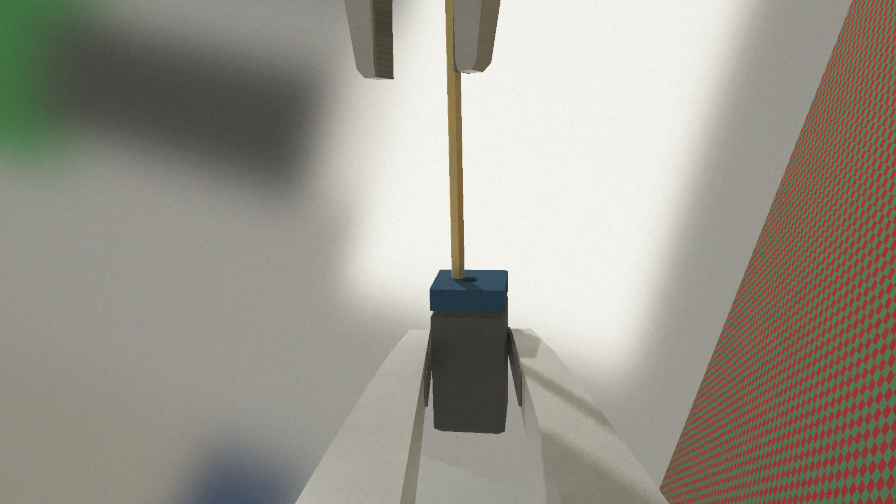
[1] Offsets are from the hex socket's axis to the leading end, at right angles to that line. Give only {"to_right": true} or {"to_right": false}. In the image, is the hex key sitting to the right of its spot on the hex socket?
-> {"to_right": false}

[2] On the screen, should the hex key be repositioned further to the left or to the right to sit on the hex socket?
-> It should be repositioned further to the right.
